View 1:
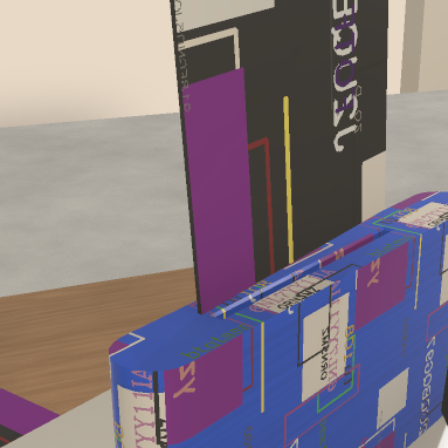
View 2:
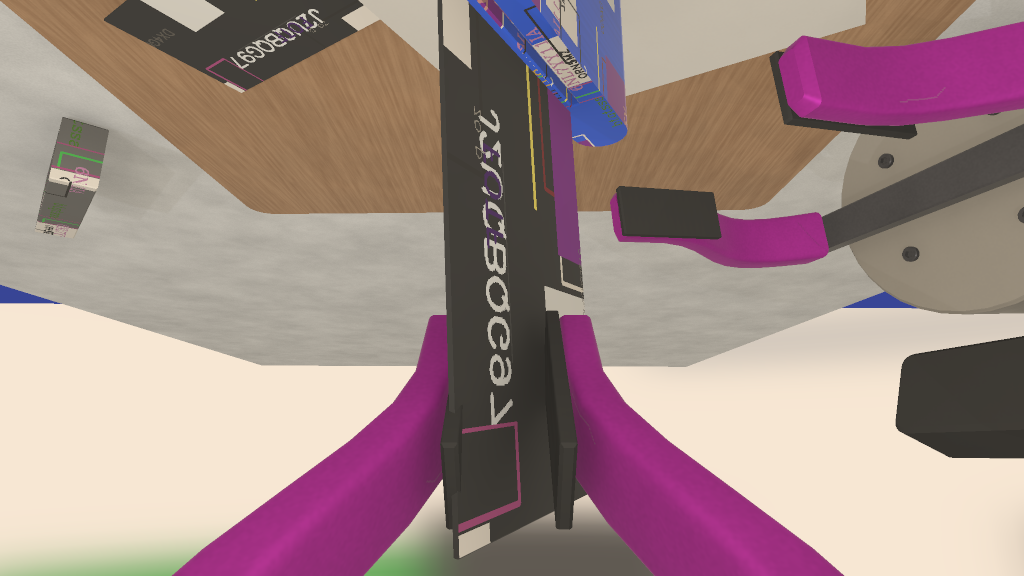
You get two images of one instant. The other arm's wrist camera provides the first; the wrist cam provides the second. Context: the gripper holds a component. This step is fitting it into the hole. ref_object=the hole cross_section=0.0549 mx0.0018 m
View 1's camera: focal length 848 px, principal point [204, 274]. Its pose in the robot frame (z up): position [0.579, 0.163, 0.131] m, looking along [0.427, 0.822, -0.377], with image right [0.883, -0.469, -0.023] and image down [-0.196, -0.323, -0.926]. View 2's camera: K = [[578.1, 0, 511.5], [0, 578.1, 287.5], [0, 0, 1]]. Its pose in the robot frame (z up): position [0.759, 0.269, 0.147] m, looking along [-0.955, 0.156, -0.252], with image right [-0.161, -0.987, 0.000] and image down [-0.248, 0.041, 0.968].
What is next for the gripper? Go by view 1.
Tilt the component's rear end 3 deg to the right and 4 deg further from the camera, pivoting on its tip. Twist it 3 deg anticlockwise, as seen from its rear end. Move the component 2 mm to the right and 1 mm further from the camera. Then guide it straight in.
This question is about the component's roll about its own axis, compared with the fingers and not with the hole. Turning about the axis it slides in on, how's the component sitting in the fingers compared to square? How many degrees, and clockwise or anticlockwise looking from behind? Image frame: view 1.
28 degrees anticlockwise
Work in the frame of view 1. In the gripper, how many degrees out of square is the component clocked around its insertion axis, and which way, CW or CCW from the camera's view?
28° CCW
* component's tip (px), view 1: [301, 256]
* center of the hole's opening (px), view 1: [313, 267]
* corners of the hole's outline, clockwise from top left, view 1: [215, 314], [382, 228], [390, 230], [224, 316]
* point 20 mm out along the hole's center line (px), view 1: [316, 162]
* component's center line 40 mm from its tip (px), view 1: [295, 34]
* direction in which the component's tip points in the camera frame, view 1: [0.08, 0.89, 0.44]
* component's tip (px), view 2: [517, 56]
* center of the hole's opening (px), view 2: [517, 37]
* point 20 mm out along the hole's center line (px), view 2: [517, 130]
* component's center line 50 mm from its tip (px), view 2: [531, 307]
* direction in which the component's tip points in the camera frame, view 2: [-0.05, -0.98, 0.18]
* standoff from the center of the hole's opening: 2 mm
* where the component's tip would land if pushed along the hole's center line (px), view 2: [517, 45]
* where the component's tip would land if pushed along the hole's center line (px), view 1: [301, 269]
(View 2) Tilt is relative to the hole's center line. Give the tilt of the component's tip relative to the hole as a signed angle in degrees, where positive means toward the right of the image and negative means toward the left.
-3°
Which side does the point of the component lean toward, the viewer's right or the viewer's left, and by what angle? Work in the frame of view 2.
The viewer's left, 3°
